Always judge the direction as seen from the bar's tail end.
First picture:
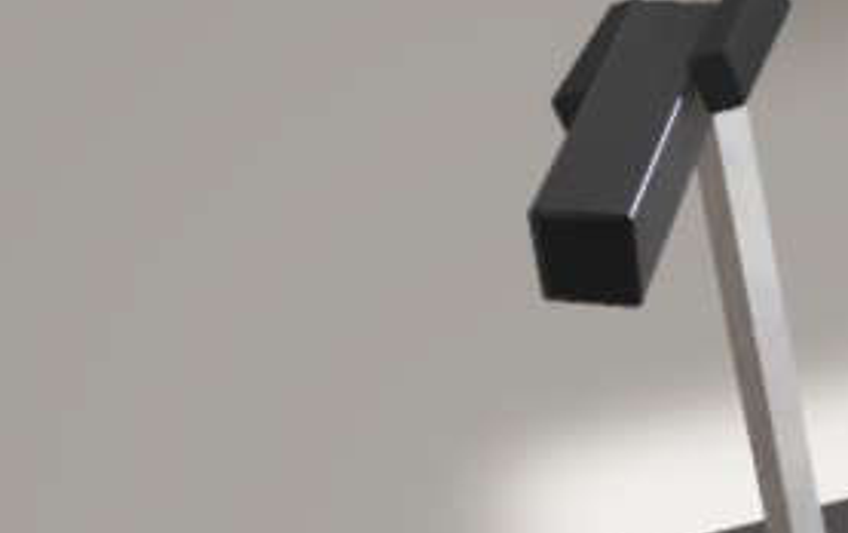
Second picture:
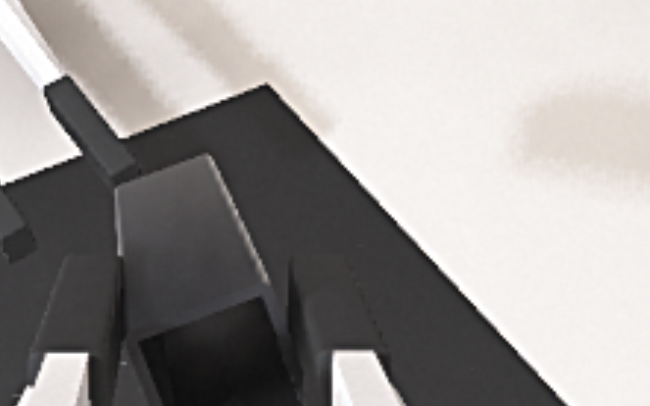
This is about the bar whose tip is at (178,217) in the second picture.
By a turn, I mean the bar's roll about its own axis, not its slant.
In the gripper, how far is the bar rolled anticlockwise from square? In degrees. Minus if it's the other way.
20
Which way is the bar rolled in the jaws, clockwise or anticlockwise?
Anticlockwise
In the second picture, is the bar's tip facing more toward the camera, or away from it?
Away
